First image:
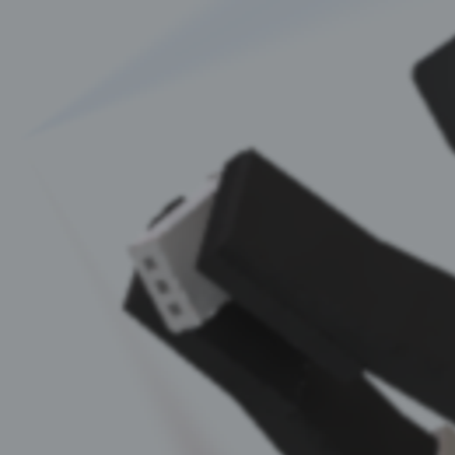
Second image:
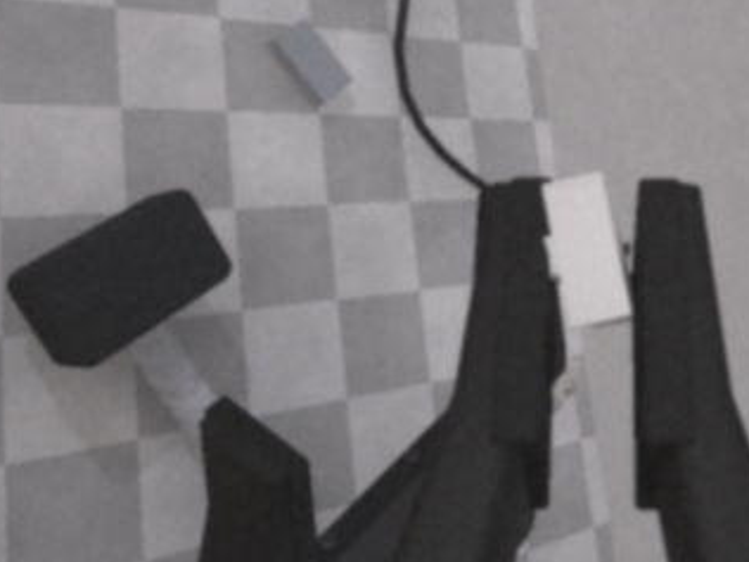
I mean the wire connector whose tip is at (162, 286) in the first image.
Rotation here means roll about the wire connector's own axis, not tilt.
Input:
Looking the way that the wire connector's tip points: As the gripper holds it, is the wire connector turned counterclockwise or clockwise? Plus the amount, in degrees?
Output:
counterclockwise, 12 deg

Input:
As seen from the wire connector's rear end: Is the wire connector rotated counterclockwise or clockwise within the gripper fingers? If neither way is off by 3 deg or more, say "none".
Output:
counterclockwise

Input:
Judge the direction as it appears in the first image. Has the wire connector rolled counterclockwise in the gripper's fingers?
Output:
no
